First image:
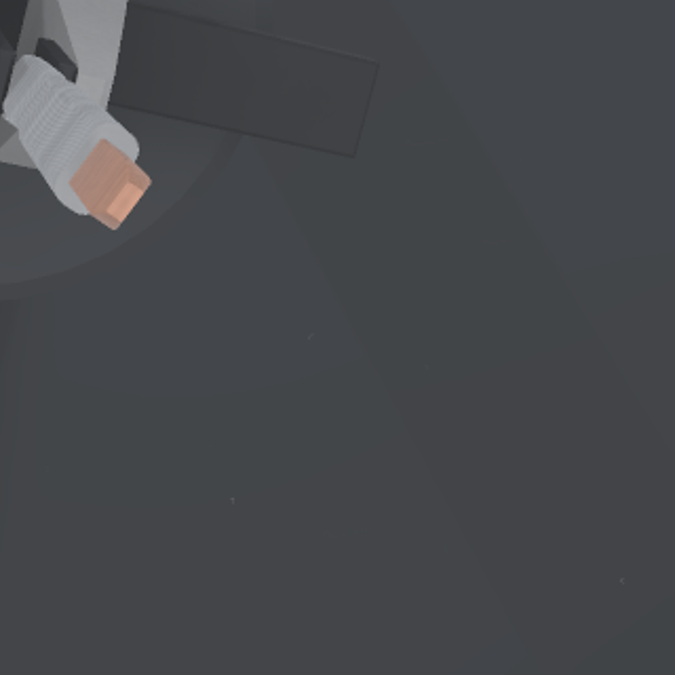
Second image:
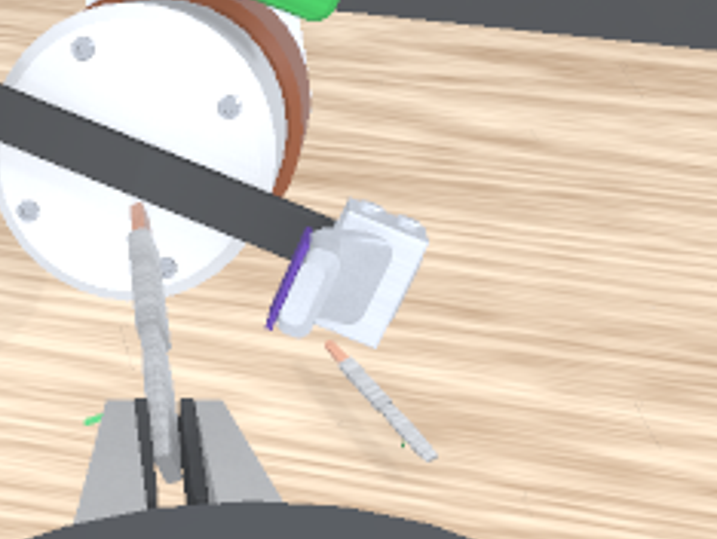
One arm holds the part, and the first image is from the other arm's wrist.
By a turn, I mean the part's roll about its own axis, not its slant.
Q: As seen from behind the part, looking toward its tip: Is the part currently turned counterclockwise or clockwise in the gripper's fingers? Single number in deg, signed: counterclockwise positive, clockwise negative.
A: 23
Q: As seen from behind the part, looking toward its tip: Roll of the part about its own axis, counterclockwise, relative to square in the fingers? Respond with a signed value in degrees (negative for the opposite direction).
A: 23
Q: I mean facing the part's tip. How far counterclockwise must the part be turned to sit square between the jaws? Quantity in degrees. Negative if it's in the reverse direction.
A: 23
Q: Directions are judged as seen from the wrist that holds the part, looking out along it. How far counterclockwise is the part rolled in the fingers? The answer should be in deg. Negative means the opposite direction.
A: 23
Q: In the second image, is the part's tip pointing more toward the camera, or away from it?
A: Away
